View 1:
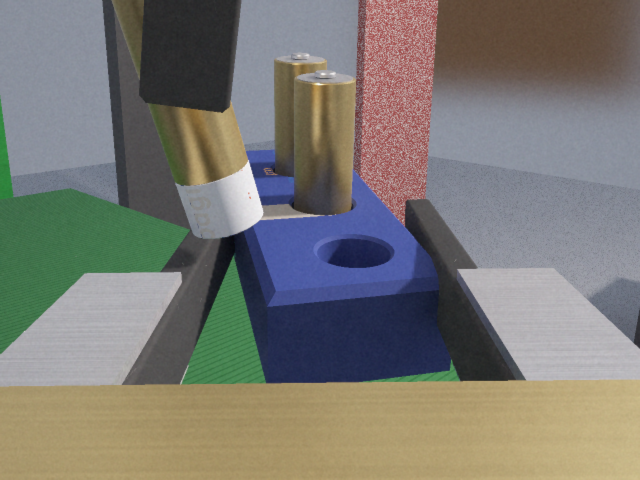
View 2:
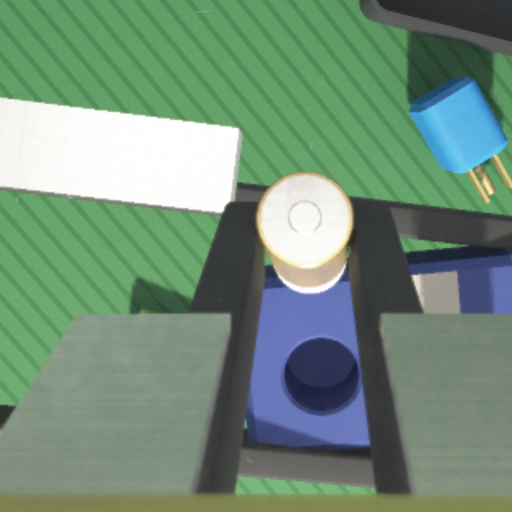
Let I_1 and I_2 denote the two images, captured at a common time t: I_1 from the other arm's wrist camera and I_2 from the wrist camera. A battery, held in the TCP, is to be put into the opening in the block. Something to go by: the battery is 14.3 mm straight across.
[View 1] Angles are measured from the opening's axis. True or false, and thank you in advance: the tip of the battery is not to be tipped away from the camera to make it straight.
True
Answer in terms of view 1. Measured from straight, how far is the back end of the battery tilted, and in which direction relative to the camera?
2°, toward the camera
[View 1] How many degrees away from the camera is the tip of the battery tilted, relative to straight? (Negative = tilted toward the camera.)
2°
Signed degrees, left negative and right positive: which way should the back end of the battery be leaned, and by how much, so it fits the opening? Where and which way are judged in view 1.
+14°
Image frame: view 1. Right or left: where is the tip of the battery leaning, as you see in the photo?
right
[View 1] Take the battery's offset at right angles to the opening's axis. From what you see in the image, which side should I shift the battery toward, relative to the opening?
The right
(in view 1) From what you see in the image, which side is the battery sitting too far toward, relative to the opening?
The left
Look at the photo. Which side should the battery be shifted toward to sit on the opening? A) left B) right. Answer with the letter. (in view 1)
B
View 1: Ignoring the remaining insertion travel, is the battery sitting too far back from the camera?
No.
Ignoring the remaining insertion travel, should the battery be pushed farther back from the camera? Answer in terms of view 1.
Yes.
